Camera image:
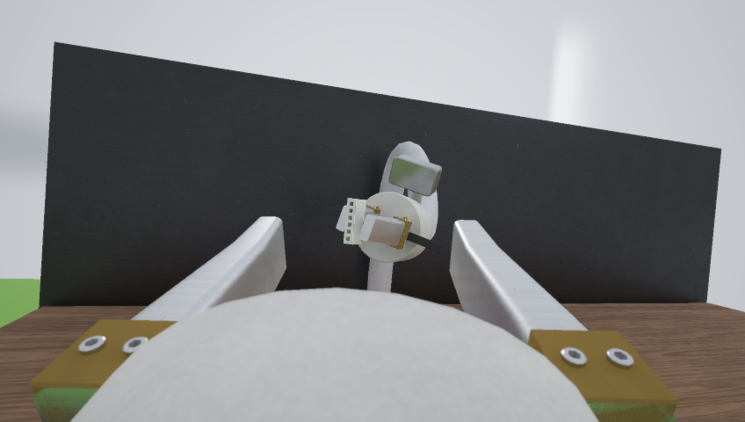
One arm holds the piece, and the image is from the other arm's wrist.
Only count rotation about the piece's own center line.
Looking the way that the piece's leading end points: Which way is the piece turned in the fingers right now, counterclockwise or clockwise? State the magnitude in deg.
Clockwise, 15.0°
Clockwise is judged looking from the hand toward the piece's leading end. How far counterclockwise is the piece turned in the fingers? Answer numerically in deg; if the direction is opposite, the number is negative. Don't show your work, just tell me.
-15.0
